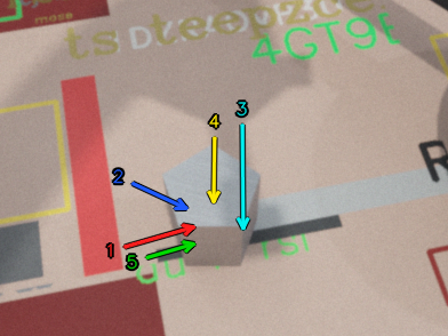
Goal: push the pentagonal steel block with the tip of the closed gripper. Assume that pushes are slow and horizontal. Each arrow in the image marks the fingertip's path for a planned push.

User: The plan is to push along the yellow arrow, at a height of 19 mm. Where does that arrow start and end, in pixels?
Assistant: From (214, 138) to (213, 201)

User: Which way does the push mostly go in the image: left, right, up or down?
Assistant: down

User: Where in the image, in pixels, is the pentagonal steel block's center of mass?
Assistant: (212, 211)

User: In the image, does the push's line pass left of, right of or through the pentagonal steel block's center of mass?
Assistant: Through it

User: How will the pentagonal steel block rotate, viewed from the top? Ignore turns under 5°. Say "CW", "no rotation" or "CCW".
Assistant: no rotation
